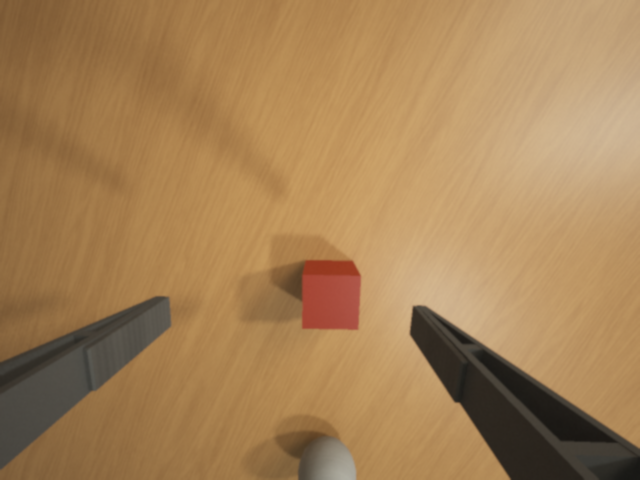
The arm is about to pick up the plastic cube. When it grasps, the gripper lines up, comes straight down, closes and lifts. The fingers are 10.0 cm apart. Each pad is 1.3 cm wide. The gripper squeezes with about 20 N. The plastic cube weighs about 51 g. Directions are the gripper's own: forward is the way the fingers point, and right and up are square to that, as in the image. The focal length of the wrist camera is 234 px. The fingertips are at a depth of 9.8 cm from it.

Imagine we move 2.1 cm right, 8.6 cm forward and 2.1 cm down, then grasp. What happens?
It's held firmly, and lifts cleanly.

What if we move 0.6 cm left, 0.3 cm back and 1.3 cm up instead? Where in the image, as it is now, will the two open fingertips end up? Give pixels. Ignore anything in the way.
[148, 283] and [401, 292]

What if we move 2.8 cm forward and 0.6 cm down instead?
[204, 297] and [389, 303]

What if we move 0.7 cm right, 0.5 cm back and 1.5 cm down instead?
[183, 351] and [427, 360]

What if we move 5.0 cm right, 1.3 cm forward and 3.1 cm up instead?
[296, 237] and [518, 246]

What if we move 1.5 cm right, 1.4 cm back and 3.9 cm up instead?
[182, 221] and [484, 233]

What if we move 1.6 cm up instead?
[168, 273] and [414, 283]

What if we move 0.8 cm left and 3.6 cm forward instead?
[197, 280] and [372, 286]

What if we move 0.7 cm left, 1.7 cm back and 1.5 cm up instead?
[113, 292] and [414, 303]
